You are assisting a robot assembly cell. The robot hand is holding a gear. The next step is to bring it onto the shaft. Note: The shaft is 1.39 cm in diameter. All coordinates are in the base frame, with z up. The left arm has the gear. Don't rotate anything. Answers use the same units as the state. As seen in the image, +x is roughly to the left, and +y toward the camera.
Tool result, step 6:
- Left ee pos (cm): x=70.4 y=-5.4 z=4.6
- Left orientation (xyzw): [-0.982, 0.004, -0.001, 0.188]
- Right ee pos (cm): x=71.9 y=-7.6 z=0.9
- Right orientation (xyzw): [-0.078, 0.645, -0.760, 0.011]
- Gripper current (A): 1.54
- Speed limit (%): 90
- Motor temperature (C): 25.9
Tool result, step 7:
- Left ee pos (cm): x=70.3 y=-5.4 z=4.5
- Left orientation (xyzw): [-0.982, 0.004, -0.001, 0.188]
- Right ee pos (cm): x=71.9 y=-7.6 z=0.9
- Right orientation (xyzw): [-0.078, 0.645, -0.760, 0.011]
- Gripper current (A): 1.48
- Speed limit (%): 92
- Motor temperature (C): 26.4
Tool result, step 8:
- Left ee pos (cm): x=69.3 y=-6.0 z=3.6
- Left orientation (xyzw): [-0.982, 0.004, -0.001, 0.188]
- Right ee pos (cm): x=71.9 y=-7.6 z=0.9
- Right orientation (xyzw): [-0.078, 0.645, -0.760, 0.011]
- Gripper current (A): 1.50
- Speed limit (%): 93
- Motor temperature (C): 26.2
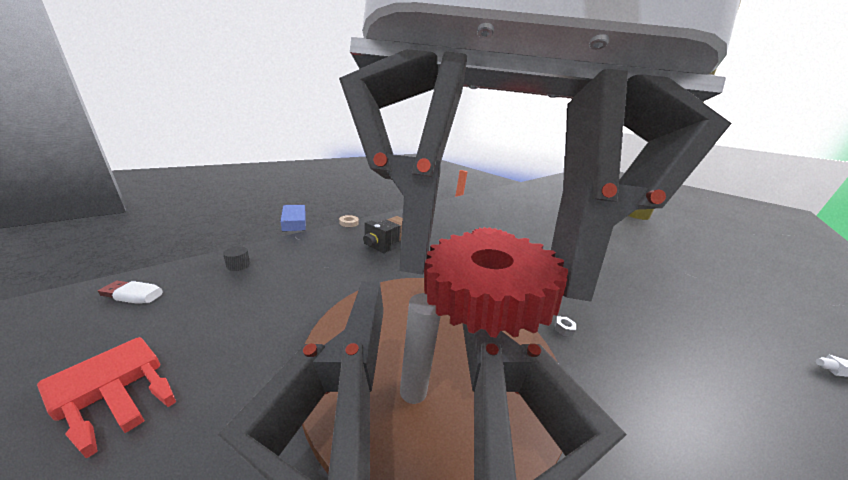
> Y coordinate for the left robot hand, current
-6.0
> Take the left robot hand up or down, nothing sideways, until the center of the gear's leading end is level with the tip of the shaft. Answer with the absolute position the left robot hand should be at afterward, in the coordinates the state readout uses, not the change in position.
x=69.3 y=-6.0 z=2.6
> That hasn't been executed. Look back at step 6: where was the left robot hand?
x=70.4 y=-5.4 z=4.6
